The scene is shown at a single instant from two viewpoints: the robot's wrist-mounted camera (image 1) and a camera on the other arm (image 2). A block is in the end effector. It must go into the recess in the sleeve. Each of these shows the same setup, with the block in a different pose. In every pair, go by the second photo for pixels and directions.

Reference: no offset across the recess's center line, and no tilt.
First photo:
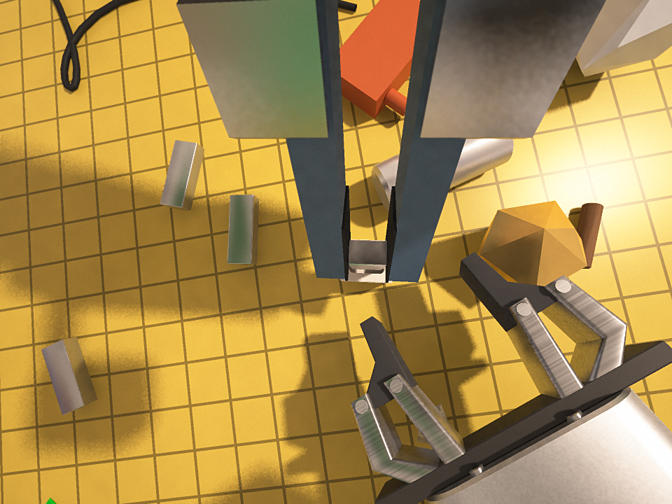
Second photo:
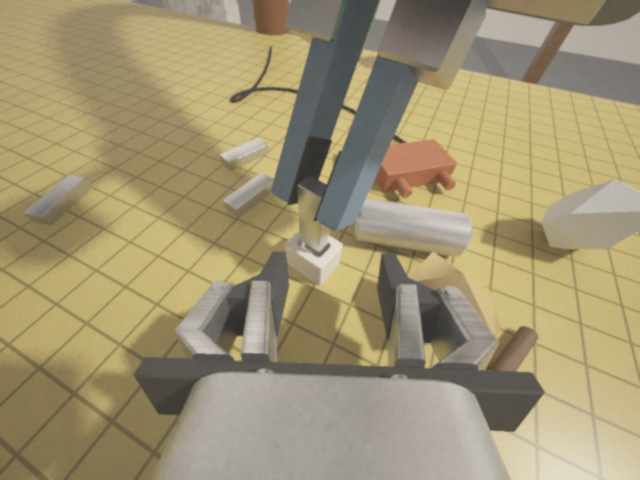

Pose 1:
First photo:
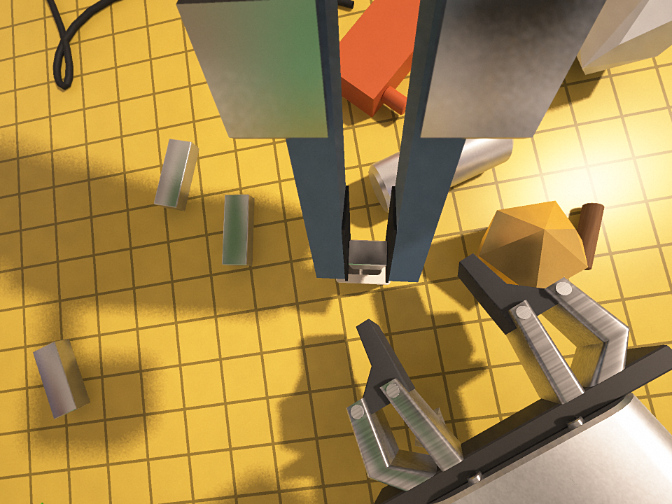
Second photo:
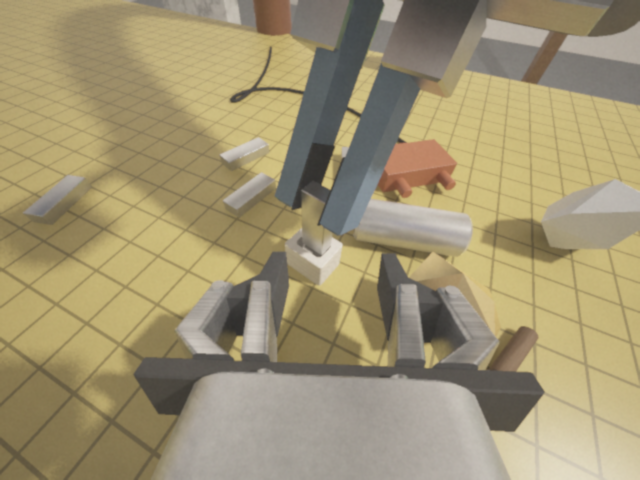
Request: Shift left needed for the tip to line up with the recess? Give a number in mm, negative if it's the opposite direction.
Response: 1.6

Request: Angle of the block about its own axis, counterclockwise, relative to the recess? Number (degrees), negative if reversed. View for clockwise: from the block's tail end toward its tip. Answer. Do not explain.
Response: 0

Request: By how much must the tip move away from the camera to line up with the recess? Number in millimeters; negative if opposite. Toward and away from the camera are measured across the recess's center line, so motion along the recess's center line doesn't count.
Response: 0.1

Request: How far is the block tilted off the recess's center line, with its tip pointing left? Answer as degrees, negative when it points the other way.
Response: 0

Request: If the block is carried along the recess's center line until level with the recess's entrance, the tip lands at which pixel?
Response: (316, 244)

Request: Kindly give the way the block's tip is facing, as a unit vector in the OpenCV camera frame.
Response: [-0.04, 0.61, 0.79]

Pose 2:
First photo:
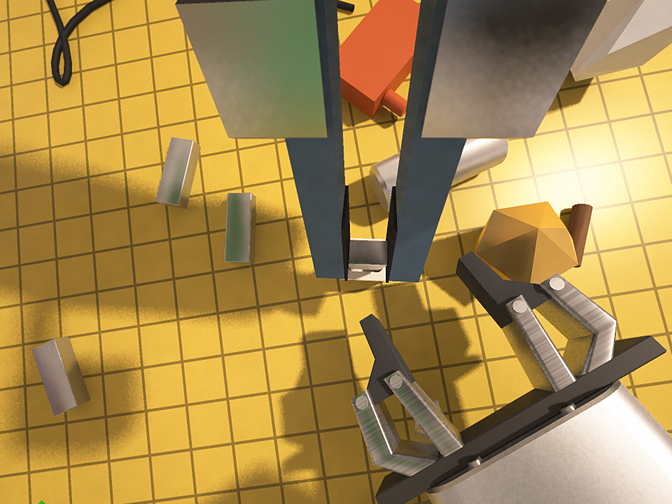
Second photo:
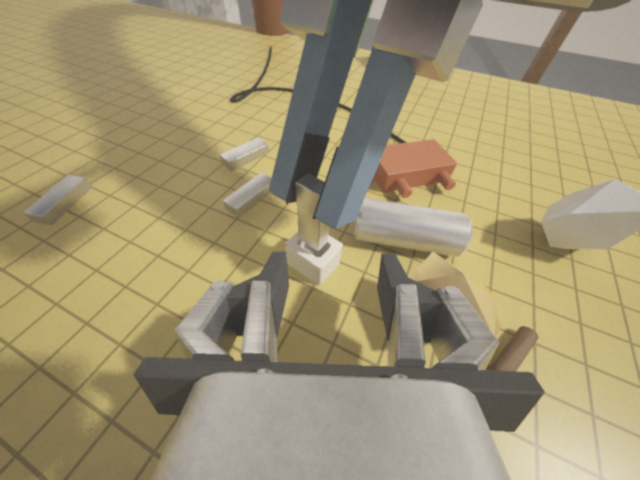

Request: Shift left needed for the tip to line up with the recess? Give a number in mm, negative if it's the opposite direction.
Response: -0.5

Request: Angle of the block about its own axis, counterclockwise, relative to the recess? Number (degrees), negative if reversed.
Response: 0

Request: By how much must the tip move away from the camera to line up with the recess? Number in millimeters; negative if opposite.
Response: 0.6

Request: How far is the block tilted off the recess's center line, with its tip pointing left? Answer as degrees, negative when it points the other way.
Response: 0

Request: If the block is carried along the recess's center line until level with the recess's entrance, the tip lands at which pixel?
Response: (312, 244)

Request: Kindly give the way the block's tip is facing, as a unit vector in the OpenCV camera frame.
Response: [-0.03, 0.62, 0.79]
